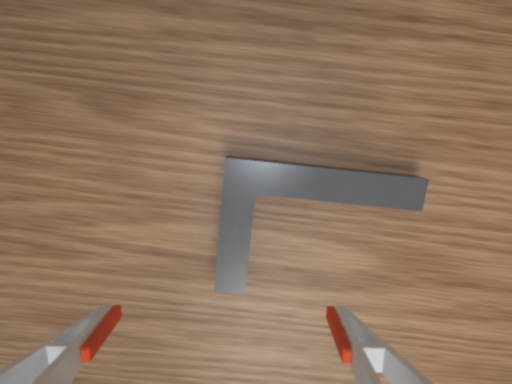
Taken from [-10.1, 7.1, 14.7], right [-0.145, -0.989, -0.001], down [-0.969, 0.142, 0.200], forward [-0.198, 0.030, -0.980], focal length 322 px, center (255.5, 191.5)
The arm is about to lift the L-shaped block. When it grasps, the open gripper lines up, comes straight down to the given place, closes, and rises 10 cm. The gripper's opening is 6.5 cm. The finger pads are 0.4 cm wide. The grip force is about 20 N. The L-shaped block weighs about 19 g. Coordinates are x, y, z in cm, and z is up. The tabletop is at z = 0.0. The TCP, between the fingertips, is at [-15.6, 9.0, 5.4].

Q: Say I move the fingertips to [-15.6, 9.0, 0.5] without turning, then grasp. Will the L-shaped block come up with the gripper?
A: Yes

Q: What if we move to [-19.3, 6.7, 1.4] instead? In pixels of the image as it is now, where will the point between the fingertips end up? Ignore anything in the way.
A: [294, 325]

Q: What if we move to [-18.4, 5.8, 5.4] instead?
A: [332, 372]

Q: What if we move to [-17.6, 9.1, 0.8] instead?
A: [237, 293]

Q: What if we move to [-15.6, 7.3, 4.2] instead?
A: [273, 284]
